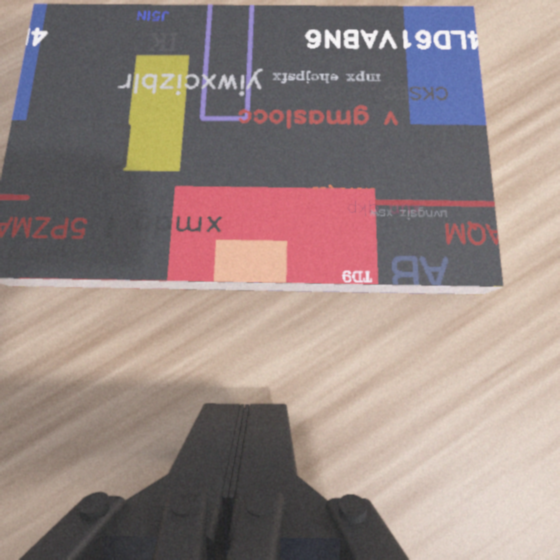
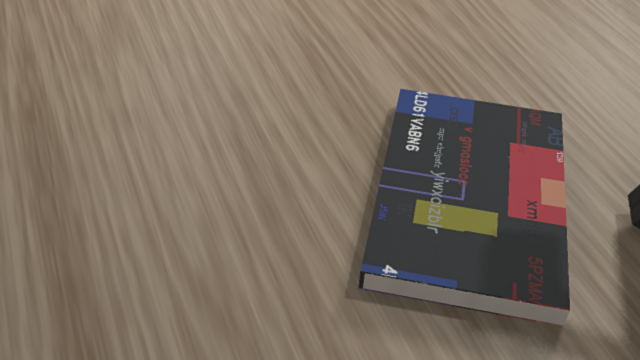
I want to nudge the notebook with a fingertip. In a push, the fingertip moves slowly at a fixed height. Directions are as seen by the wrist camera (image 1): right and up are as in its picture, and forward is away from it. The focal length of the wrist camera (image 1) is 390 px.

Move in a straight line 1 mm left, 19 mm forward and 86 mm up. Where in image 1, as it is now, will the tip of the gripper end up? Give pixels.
(246, 130)

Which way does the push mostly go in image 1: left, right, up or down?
up

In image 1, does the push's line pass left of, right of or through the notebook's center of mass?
Through it

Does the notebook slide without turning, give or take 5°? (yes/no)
yes
